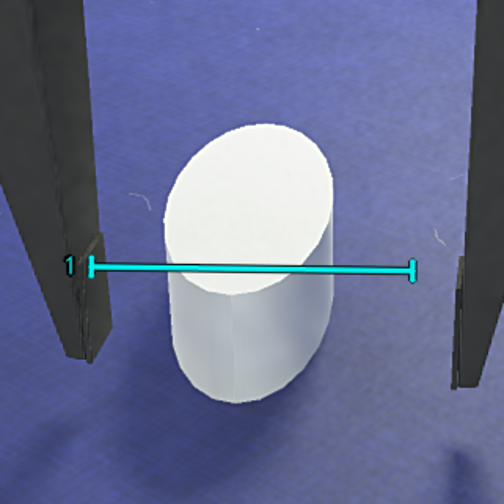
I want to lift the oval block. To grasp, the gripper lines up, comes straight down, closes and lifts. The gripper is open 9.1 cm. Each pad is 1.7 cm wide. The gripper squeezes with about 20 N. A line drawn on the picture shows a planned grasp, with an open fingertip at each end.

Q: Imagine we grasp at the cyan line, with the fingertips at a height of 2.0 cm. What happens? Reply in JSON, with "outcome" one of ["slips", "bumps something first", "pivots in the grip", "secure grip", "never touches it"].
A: {"outcome": "secure grip"}
